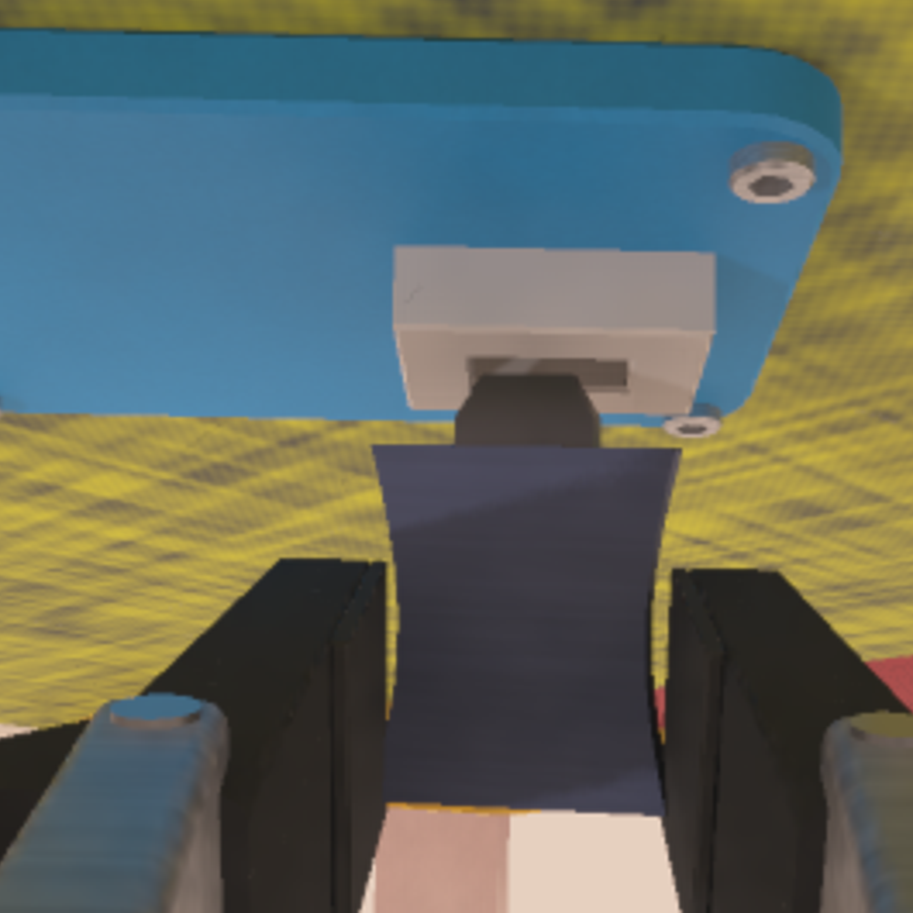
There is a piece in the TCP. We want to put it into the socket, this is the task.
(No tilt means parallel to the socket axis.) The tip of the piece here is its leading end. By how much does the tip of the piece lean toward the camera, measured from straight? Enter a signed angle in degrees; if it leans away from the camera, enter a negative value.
18°

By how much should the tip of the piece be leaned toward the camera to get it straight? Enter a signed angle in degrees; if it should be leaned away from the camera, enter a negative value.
-18°

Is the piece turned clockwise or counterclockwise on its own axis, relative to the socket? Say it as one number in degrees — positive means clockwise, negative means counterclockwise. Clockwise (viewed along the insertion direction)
-9

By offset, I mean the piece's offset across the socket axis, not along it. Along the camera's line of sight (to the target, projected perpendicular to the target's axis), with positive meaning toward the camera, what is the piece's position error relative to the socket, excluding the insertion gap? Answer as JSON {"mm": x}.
{"mm": 2.4}

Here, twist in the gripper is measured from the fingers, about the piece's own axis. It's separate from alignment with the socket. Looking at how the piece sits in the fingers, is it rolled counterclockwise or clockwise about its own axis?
counterclockwise

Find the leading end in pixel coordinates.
(529, 374)

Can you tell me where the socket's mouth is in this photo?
(551, 375)

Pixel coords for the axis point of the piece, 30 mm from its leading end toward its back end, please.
(524, 730)

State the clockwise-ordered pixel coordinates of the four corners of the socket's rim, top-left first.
(472, 358), (631, 362), (626, 391), (474, 388)

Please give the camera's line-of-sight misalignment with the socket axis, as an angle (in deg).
70 deg

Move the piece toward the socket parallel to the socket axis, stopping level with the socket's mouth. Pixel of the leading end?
(530, 364)
